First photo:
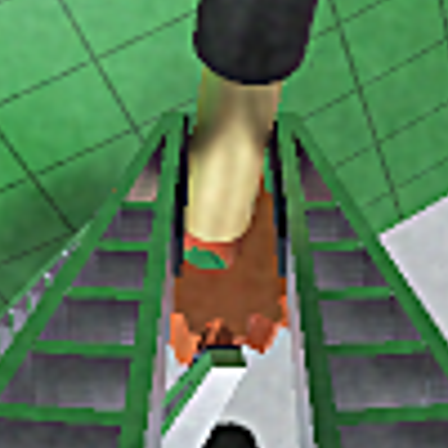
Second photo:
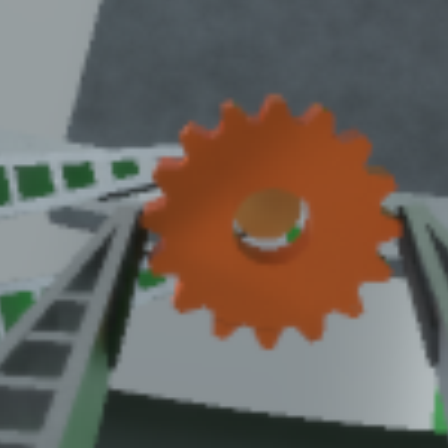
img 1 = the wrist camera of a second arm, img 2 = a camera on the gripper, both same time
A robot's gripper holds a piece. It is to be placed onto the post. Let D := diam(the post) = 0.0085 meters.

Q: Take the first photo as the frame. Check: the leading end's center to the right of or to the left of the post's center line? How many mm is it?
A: 0.1 mm left
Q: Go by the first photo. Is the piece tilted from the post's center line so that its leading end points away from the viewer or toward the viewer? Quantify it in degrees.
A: 1° away
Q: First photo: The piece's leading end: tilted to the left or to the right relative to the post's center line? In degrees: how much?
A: 4° right
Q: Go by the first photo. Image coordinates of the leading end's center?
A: [209, 241]
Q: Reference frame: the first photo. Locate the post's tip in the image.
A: [215, 214]
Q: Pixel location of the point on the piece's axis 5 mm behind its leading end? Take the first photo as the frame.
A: [202, 260]
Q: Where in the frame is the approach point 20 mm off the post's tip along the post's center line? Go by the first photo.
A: [198, 292]
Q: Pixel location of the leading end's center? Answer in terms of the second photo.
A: [269, 213]
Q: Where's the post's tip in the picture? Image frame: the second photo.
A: [266, 206]
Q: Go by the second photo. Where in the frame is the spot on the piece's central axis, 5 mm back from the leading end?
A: [271, 221]
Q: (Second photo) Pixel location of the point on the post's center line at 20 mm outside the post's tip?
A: [272, 228]
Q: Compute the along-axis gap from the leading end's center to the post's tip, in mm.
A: 6.4
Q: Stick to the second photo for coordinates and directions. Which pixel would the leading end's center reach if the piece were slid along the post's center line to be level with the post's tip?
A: [267, 206]
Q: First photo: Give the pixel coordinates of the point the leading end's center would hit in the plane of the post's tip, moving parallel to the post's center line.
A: [214, 213]
